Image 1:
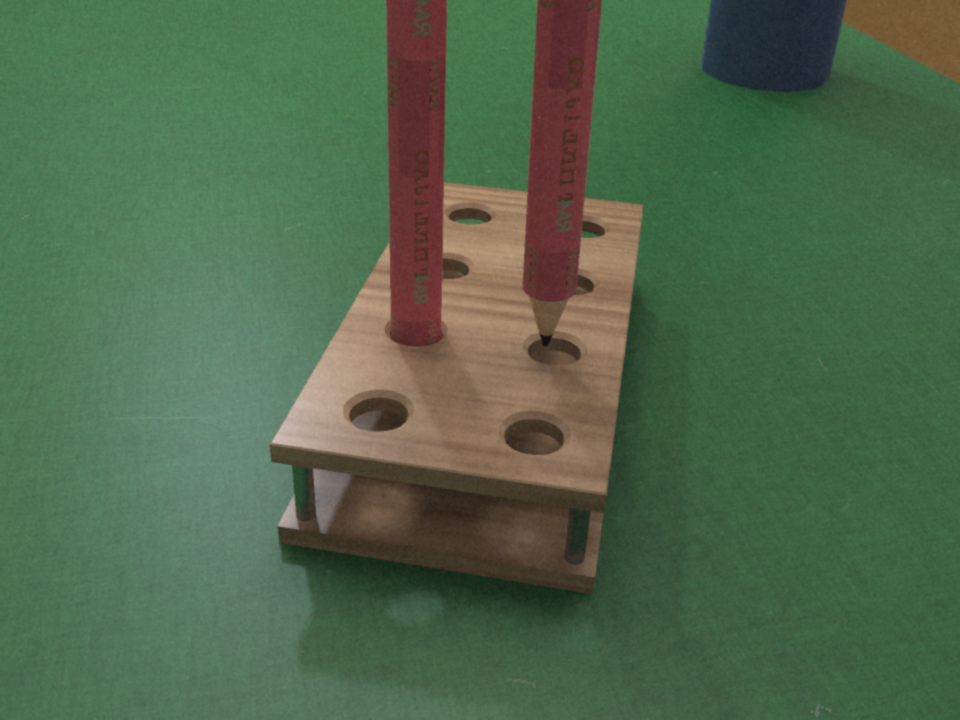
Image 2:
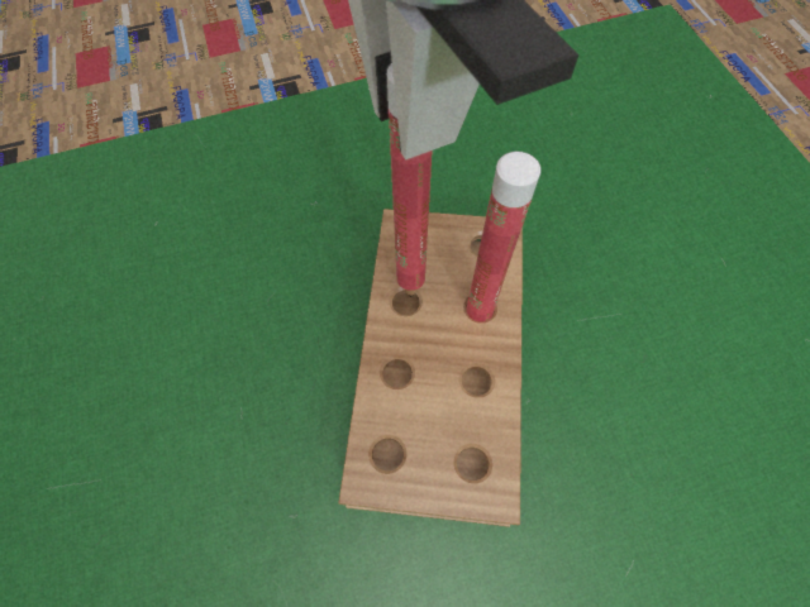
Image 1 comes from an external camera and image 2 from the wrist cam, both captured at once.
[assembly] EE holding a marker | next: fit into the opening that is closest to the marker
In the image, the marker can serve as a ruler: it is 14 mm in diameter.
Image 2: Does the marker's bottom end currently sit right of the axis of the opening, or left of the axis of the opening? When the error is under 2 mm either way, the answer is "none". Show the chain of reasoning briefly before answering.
Bottom at (410, 295), opening at (405, 301)
Gap along the axis ≈ 1.9 mm
Pushed straight in, it lands at (410, 297)
Its miss has a component of 5.2 px right
Scale that way ≈ 1.92 px/mm
Offset = 5.2 / 1.92 = 2.7 mm
=> Right

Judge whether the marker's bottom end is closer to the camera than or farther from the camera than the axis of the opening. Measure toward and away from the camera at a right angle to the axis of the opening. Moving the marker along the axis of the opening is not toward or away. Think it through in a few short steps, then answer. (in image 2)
Image 2: bottom at (410, 295), opening at (405, 301)
Image 1: bottom at (545, 345), opening at (554, 347)
Let g be the gap along the axis, d the offset away from image 2's camera, and s the offset to the right in image 2
s ≈ 2.7 mm
In image 2 it looks 2.7 mm out along the axis: 0.44 g + 0.9 d - 0.01 s = 2.7
In image 1 it looks 0.4 mm out along the axis: 0.84 g - 0.53 d - 0.03 s = 0.4
Solving: g = 1.9 mm, d = 2.1 mm
=> Farther

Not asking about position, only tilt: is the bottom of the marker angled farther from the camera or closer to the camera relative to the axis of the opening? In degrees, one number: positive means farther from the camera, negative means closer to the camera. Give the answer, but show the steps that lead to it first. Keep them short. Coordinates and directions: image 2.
If it were straight, the marker would be seen about 26° from end-on
It's seen about 29° from end-on
Its upper end leans 29 - 26 = 3° farther from the camera, so its bottom points closer to the camera
=> -3

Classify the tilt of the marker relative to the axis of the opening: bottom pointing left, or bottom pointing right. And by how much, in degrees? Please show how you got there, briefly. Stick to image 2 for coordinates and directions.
Bottom at (410, 295)
50 mm back along its center line: (411, 239)
If it were straight, that would be at (409, 243)
The difference has a component of 1.6 px right
At about 2.34 px/mm, that's 1.6 / 2.34 = 0.7 mm
Its upper end leans asin(0.7 / 50) = 1° that way, so its bottom points left
=> 1° left
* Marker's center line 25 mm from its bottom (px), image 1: (551, 264)
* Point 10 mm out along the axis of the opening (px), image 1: (557, 316)
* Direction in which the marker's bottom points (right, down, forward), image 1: [-0.02, 0.81, 0.58]
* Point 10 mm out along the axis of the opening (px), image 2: (405, 292)
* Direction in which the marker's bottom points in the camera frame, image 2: [0.01, 0.47, 0.88]
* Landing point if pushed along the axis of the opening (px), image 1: (544, 351)

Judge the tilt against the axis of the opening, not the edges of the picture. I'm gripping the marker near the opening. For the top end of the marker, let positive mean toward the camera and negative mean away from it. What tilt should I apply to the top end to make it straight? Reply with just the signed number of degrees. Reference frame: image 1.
-2

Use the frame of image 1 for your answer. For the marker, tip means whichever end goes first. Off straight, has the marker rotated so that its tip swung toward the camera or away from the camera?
Away from the camera
